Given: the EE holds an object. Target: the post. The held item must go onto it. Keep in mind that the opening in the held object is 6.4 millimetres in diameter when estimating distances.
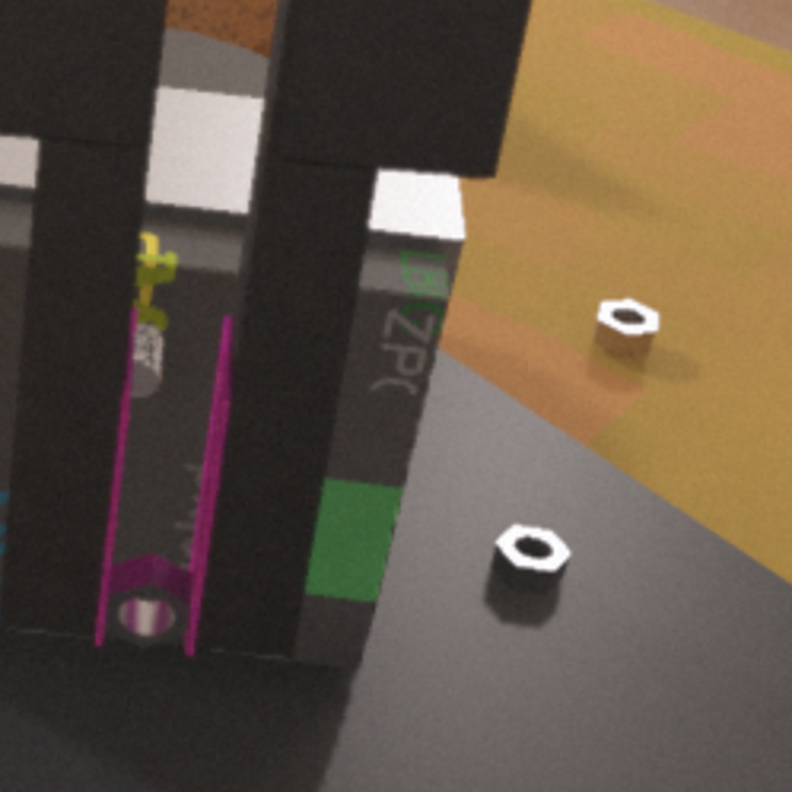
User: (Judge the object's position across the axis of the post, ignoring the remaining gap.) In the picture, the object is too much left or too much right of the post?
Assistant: Too much right
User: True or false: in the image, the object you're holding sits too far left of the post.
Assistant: False
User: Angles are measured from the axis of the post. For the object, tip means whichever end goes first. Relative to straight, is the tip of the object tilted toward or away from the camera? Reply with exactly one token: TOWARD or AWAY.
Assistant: TOWARD
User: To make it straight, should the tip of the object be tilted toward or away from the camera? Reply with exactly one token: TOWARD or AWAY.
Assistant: AWAY
